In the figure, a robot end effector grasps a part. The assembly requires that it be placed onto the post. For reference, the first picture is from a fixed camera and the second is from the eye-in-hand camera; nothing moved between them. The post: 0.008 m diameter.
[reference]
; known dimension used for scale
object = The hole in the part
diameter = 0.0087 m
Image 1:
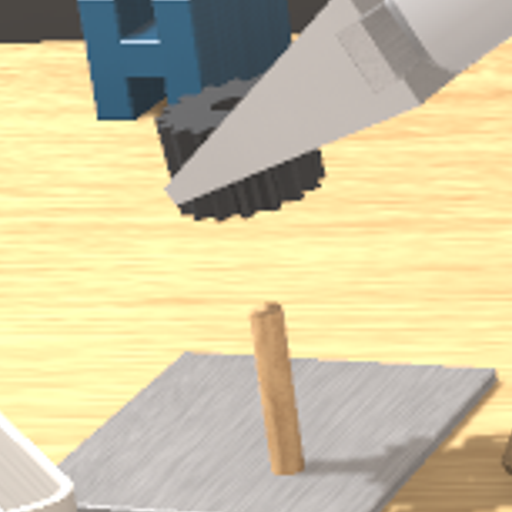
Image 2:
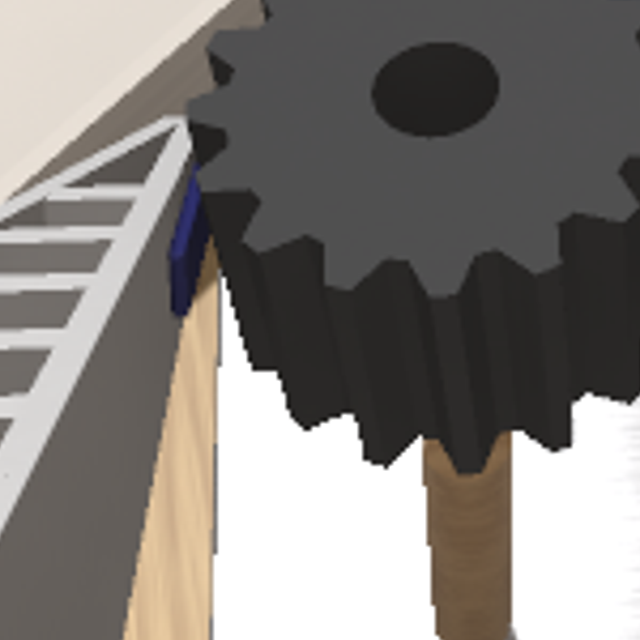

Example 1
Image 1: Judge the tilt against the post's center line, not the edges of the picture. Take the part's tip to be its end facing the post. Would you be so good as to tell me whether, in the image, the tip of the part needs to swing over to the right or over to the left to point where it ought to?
It needs to swing 6° over to the left.
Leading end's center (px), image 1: x=252, y=191
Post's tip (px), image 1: x=265, y=309
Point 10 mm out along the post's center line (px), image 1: x=259, y=267
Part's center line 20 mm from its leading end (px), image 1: x=230, y=105
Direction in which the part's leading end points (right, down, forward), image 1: [0.20, 0.82, 0.53]
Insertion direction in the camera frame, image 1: [0.09, 0.85, 0.52]
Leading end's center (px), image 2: x=461, y=271
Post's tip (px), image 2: x=466, y=437
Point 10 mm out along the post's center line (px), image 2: x=464, y=380
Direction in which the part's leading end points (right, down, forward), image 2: [0.08, 0.74, 0.67]
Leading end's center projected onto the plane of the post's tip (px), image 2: x=466, y=445
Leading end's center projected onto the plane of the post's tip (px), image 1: x=268, y=309

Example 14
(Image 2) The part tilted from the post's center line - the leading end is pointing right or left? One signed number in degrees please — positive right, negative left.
4

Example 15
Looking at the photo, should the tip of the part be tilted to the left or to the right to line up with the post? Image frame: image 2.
To the left.
